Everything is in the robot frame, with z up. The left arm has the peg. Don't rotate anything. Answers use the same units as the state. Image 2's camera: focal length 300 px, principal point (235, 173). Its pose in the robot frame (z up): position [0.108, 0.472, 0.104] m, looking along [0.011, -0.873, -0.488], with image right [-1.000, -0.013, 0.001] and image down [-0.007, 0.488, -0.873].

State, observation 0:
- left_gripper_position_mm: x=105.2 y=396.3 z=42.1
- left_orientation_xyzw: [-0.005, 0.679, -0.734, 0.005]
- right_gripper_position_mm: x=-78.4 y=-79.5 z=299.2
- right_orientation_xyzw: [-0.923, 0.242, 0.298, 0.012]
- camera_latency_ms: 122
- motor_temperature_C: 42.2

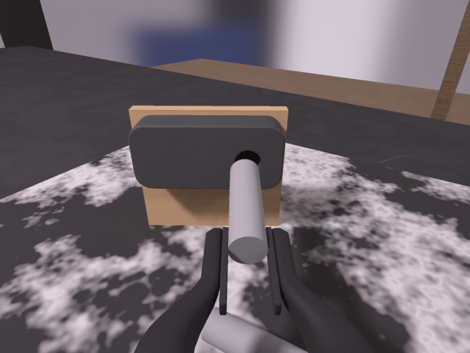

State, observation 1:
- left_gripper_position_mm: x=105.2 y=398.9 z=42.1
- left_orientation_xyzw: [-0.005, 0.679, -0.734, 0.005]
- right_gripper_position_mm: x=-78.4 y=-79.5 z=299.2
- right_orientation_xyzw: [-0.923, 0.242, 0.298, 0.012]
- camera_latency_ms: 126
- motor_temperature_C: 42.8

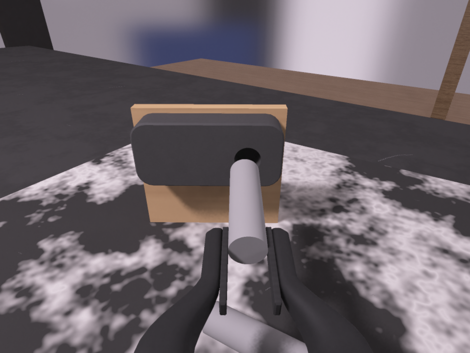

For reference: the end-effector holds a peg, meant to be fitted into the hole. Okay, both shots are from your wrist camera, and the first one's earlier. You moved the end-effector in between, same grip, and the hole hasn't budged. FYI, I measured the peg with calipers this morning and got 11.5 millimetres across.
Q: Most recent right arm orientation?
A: [-0.923, 0.242, 0.298, 0.012]
